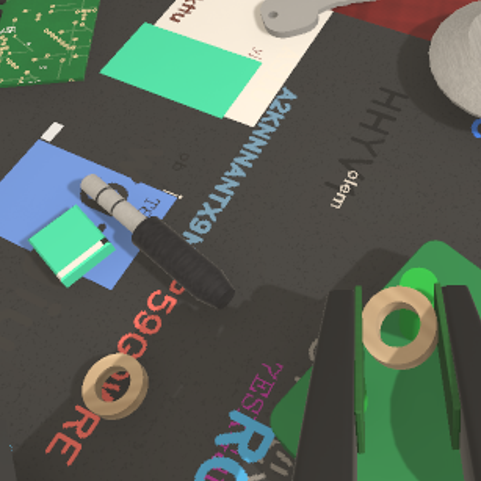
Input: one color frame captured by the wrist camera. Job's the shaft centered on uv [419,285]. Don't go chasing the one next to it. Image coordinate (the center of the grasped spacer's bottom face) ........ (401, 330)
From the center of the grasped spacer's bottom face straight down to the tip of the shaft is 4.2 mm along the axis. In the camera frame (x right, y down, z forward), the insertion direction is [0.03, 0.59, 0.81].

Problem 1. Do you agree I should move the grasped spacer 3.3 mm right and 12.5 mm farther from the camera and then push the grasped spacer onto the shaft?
No. Swing the grasped spacer's upper end 10° right and 5° farther from the camera, pivoting on its bottom. Then make that move, and push it straight on.
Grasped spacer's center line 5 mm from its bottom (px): (397, 324)
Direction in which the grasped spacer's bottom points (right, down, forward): [0.22, 0.52, 0.83]
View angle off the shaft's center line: 23°
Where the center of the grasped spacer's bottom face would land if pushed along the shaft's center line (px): (401, 337)
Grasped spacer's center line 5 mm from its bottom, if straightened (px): (402, 322)
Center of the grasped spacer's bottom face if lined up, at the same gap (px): (419, 277)
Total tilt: 11°
